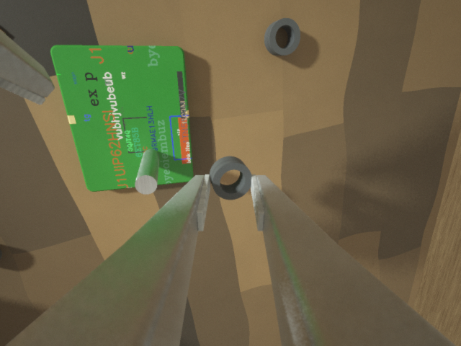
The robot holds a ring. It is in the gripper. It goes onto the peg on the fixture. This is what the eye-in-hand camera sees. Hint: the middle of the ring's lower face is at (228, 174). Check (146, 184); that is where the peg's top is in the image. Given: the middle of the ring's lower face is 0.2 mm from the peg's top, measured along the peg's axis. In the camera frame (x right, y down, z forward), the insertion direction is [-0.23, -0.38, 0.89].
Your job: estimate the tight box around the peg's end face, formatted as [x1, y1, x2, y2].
[134, 175, 157, 194]

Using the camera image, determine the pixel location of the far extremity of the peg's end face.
(148, 194)

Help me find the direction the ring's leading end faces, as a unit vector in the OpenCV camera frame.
[-0.23, -0.38, 0.89]

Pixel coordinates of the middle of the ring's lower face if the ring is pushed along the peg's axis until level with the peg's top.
(228, 173)

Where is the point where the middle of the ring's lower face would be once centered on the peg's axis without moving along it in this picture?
(146, 185)

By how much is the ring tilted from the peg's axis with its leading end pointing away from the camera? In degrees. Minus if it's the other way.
0

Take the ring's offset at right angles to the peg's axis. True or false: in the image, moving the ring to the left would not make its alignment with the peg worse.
True

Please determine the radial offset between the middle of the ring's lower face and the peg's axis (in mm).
39
